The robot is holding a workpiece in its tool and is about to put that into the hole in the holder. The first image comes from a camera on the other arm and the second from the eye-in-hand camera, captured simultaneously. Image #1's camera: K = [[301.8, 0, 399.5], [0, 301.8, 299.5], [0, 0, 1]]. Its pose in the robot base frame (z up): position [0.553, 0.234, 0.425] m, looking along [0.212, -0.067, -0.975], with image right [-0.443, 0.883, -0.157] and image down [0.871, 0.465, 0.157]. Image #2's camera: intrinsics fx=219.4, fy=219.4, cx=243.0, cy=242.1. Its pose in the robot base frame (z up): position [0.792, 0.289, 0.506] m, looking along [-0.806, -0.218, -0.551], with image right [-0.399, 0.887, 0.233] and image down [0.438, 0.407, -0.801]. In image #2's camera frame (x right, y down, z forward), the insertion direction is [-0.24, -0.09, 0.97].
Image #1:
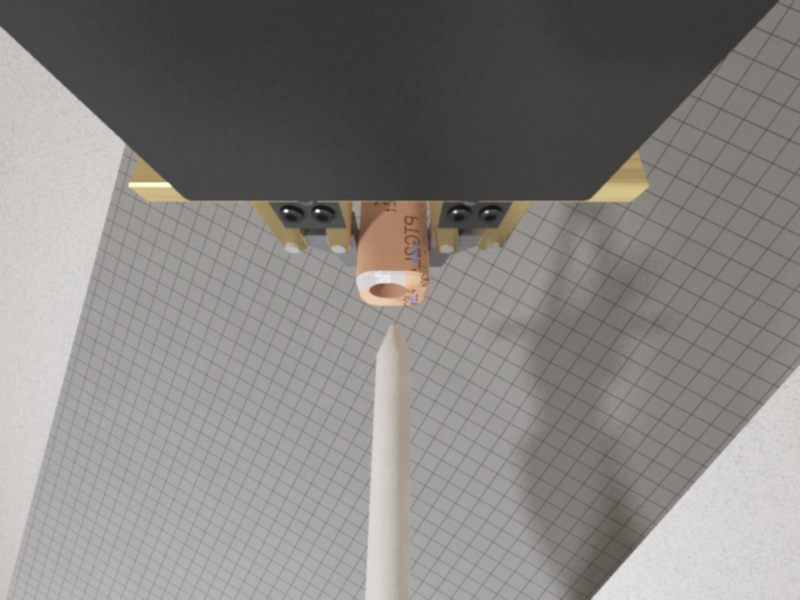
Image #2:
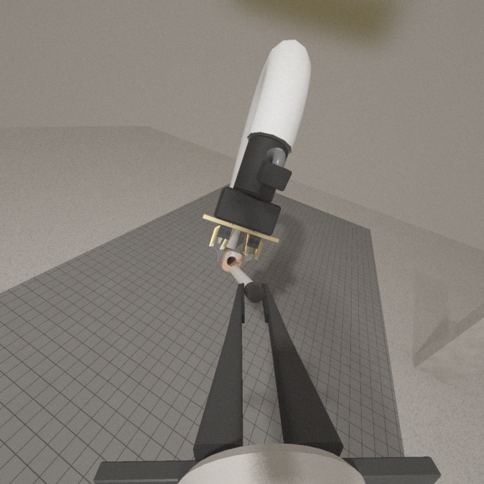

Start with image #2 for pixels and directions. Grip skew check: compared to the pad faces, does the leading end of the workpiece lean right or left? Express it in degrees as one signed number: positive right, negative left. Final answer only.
-12

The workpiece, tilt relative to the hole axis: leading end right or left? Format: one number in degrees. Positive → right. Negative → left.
1

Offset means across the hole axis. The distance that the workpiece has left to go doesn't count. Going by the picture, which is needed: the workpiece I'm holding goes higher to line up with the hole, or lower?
higher

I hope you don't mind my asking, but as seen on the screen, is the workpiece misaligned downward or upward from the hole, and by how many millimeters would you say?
Downward, 7.6 mm

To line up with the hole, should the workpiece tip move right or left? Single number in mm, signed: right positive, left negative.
0.2
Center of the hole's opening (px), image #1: (388, 291)
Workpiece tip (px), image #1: (394, 326)
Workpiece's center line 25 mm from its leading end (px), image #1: (392, 399)
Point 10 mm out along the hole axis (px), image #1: (387, 317)
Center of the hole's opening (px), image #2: (231, 261)
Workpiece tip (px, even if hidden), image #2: (233, 268)
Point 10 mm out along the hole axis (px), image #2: (233, 262)
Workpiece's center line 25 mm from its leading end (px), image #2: (236, 272)
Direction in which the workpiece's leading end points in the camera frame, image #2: [-0.22, -0.08, 0.97]
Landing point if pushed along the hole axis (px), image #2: (231, 267)
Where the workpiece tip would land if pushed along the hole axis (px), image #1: (394, 298)

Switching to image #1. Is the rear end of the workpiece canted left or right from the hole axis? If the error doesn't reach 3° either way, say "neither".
neither
